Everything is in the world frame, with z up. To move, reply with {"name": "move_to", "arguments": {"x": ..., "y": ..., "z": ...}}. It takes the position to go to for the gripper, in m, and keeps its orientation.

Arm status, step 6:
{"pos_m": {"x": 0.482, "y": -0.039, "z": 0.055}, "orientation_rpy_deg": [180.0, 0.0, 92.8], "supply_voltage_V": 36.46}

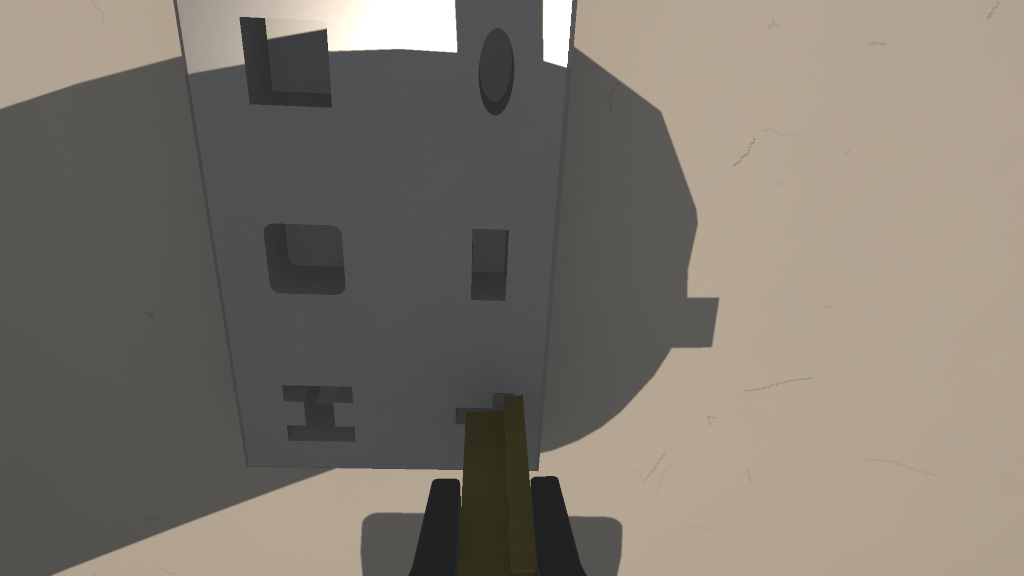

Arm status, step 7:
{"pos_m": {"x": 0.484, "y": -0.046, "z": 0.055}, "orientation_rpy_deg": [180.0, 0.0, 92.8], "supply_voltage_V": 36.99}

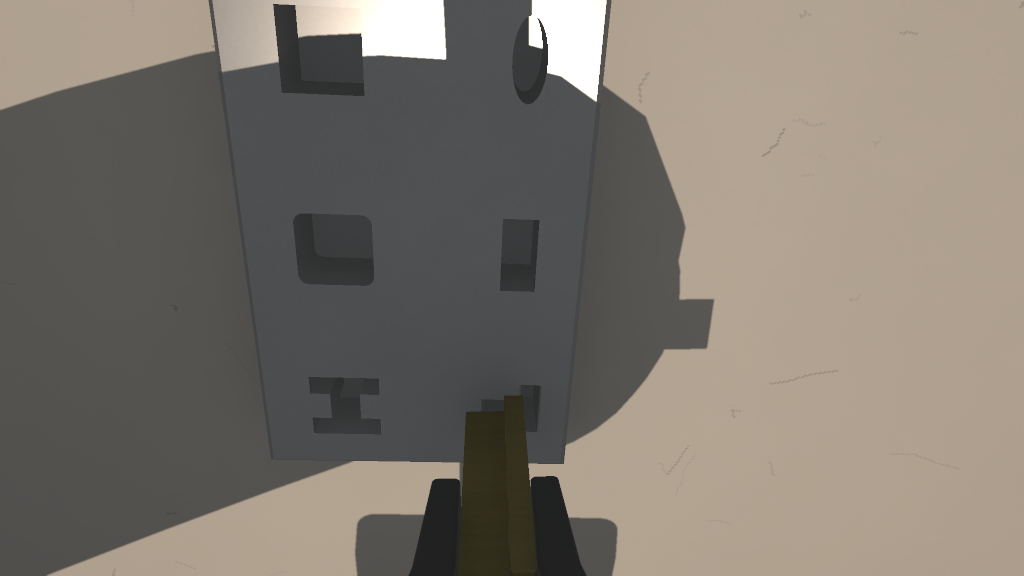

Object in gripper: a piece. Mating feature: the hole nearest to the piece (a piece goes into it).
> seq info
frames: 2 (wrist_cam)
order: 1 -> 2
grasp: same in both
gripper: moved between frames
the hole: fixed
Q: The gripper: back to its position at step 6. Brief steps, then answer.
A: Now at {"x": 0.484, "y": -0.046, "z": 0.055}
Move by {"x": -0.002, "y": 0.007, "z": 0.000}
x: 0.484 - 0.002 = 0.482
y: -0.046 + 0.007 = -0.039
z: 0.055 + 0.000 = 0.055
Answer: {"name": "move_to", "arguments": {"x": 0.482, "y": -0.039, "z": 0.055}}
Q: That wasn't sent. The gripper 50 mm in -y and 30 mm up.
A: {"name": "move_to", "arguments": {"x": 0.484, "y": -0.096, "z": 0.085}}
